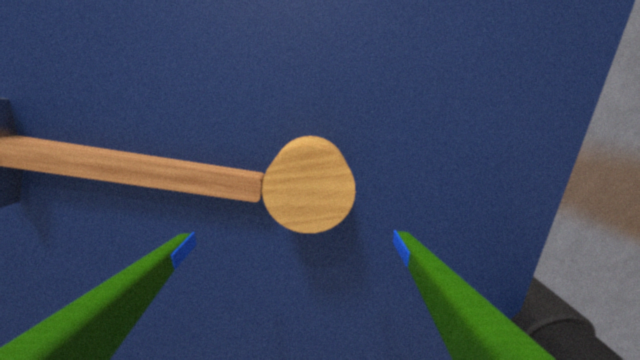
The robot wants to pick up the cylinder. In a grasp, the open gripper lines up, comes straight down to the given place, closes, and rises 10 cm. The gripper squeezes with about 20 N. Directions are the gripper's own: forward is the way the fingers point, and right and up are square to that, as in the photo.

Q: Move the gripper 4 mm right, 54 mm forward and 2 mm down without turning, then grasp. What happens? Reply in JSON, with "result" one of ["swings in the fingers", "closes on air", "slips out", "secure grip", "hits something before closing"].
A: {"result": "closes on air"}
